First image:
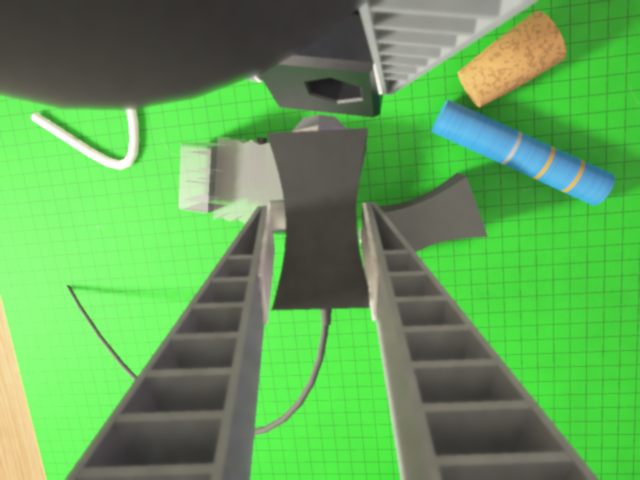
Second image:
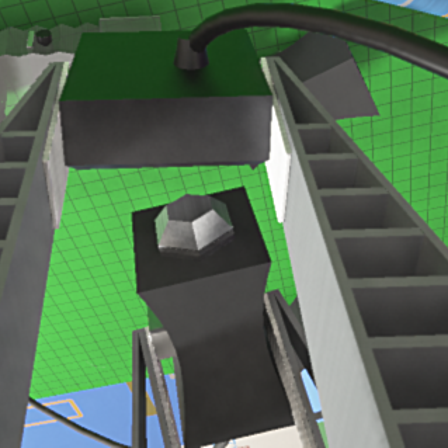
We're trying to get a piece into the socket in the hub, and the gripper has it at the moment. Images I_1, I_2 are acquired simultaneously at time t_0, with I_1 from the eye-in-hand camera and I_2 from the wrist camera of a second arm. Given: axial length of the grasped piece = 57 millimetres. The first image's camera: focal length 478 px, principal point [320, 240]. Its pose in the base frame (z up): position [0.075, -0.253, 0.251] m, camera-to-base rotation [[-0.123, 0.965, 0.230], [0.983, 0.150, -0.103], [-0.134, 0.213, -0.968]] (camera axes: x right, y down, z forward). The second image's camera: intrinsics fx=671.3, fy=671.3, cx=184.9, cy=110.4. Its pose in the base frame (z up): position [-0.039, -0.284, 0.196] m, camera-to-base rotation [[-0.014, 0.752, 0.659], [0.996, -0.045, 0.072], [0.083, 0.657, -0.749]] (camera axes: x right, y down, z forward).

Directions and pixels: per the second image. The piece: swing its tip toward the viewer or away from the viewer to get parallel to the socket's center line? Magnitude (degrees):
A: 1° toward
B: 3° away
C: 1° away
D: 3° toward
B

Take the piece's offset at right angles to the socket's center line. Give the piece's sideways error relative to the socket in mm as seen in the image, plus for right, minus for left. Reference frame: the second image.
-1 mm

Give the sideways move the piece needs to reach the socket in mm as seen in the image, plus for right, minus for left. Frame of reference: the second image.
+1 mm

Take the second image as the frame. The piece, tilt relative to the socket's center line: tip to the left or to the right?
left

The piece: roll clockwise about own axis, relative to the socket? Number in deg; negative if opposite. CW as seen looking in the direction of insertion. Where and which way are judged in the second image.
4

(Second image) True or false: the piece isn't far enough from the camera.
True

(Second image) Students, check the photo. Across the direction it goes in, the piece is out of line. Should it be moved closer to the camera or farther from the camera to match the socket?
Farther

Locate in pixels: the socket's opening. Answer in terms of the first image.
[334, 91]

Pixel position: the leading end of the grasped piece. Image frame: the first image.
[319, 120]

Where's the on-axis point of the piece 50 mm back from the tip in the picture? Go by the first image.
[325, 283]

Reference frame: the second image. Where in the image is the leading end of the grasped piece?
[188, 207]

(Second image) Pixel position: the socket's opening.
[191, 130]

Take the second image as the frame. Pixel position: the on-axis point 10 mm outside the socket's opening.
[192, 169]

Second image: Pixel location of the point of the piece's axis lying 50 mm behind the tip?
[227, 369]

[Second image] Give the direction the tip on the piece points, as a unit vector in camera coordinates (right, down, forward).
[-0.20, -0.88, -0.44]

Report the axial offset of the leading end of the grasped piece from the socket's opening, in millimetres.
14 mm

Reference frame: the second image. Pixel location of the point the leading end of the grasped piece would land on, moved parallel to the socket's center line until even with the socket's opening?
[188, 152]

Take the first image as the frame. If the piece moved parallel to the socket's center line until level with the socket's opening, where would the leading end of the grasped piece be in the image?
[326, 77]

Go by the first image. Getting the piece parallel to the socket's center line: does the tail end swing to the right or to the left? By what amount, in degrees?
left, 11°

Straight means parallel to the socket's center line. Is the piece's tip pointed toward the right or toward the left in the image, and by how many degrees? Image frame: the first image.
Toward the left, 11°
